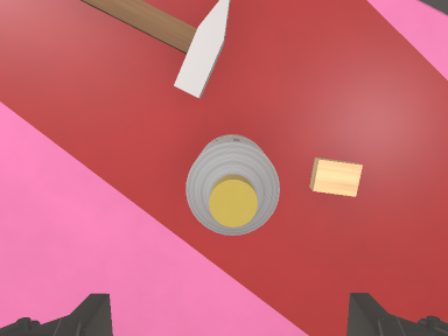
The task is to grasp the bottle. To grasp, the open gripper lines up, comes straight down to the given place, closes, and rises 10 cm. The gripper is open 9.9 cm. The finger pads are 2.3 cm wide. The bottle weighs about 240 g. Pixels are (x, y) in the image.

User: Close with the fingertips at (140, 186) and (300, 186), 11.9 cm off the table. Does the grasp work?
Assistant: Yes
